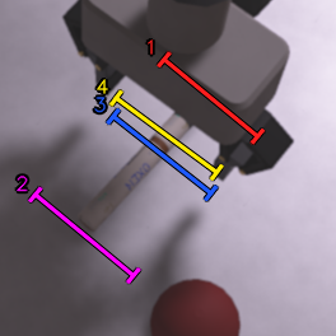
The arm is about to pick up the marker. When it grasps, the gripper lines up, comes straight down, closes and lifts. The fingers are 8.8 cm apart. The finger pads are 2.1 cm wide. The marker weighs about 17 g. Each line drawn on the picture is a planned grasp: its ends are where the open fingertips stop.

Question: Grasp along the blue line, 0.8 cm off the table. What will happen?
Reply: It's held firmly, and lifts cleanly.
